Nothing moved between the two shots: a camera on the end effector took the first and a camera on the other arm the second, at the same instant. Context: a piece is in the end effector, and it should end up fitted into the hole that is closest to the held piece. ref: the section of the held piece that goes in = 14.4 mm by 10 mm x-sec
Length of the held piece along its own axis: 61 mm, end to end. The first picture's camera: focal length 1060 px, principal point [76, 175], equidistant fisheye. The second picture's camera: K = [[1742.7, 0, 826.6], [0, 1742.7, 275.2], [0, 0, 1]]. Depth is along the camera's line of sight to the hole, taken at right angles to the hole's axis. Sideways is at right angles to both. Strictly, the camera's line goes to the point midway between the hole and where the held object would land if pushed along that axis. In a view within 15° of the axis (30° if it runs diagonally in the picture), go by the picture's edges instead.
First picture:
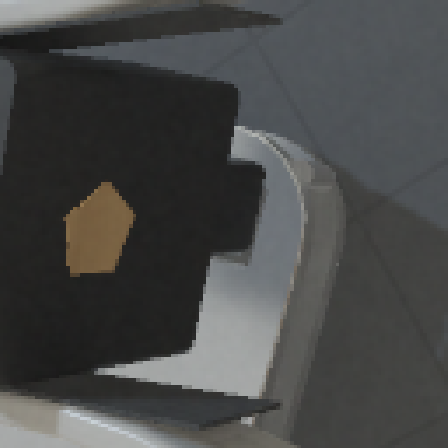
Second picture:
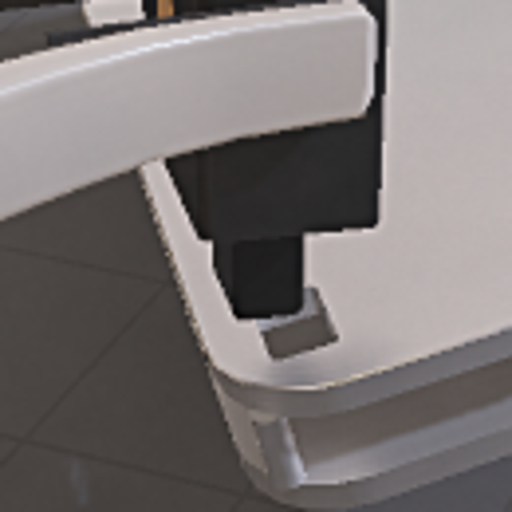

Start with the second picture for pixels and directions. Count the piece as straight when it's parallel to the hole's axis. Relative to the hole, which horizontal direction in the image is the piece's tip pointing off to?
Left
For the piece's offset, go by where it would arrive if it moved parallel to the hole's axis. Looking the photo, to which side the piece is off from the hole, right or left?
Left
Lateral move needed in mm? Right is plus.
4 mm
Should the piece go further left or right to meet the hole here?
right
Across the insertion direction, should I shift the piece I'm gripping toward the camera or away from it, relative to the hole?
I should shift it away from the camera.
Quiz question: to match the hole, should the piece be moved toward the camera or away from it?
Away from it
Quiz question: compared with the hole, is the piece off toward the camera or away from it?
Toward it
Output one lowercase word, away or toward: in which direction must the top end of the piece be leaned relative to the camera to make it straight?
toward
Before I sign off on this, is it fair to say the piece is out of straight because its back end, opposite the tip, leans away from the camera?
Yes
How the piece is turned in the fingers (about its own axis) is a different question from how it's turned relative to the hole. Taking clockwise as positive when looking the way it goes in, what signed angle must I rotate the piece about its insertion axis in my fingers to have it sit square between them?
-13°
